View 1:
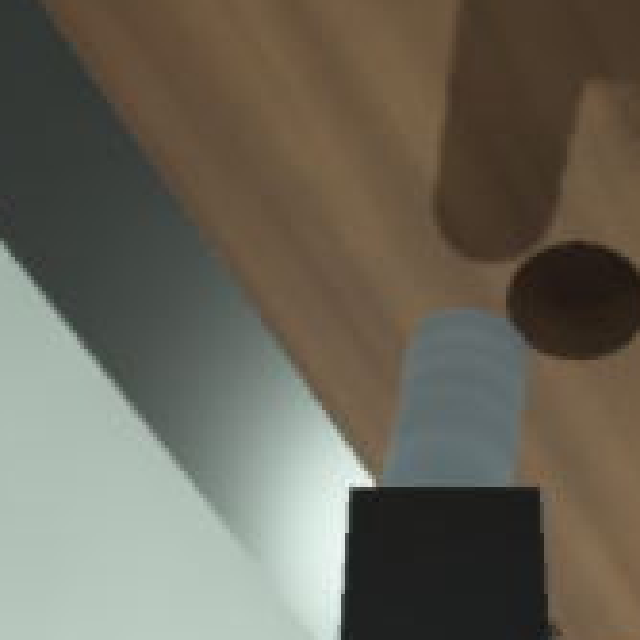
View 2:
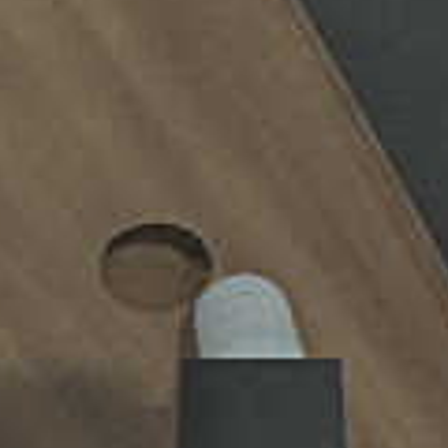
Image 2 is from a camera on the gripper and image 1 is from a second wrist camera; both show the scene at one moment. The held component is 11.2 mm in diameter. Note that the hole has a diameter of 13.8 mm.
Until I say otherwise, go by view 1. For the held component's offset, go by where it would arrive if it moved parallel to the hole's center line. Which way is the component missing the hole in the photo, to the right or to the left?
It's missing it to the left.

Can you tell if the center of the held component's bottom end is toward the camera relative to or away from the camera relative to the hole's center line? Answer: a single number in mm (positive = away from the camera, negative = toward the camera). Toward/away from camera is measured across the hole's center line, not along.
0

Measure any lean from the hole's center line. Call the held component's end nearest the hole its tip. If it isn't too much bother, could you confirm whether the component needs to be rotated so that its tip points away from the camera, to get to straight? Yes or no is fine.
Yes

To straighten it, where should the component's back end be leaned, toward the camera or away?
It should be leaned toward the camera.
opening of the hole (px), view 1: (577, 303)
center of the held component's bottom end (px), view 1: (469, 352)
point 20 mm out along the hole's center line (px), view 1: (572, 435)
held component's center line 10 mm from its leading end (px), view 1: (455, 434)
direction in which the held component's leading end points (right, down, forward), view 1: [0.13, -0.81, 0.57]
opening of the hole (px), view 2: (156, 268)
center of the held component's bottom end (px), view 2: (241, 317)
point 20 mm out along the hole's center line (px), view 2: (159, 378)
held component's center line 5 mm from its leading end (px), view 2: (247, 338)
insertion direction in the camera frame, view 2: [-0.08, -0.70, 0.71]
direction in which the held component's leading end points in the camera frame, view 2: [-0.13, -0.57, 0.81]
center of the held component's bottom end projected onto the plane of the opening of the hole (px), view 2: (236, 268)
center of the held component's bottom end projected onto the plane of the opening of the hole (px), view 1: (475, 294)

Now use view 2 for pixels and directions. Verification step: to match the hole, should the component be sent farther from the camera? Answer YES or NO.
NO

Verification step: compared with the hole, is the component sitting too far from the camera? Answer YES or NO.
YES
